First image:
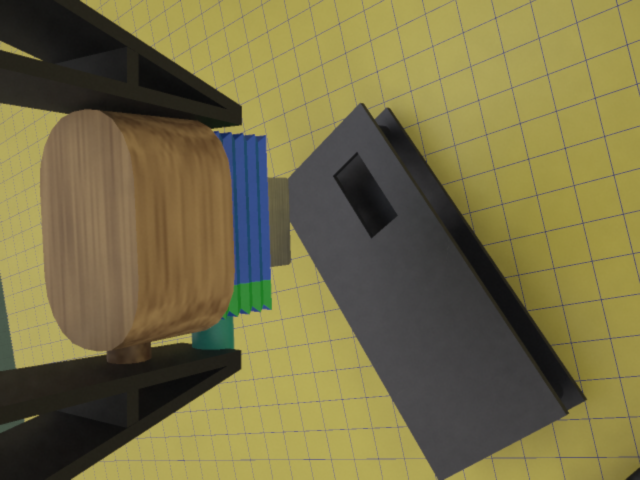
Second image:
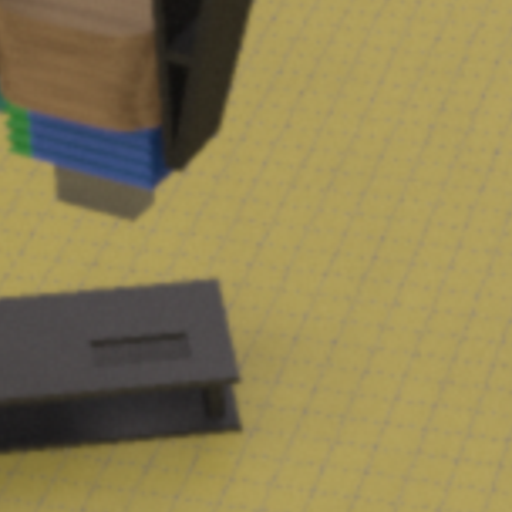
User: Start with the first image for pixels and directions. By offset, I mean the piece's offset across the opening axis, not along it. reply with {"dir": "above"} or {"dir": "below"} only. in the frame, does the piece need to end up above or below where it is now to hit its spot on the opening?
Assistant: {"dir": "above"}

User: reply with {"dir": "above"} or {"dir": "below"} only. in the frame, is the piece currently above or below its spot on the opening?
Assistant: {"dir": "below"}

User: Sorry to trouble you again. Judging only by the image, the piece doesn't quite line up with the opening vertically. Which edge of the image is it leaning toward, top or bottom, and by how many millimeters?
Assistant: Bottom, 6 mm

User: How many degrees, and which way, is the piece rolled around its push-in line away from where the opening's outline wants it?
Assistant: 35° clockwise.
